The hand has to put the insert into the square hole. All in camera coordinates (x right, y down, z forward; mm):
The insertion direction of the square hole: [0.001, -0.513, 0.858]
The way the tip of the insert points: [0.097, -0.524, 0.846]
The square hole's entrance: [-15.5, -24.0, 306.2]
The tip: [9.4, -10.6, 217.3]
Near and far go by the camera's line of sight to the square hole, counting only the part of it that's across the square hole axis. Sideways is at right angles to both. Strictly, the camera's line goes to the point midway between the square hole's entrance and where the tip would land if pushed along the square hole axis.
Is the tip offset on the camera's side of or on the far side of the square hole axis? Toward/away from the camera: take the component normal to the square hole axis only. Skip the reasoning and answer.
Camera's side
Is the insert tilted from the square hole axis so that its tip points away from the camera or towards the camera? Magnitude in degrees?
Towards, 1°
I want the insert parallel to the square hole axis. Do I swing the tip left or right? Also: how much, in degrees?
Left, 6°
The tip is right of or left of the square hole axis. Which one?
Right
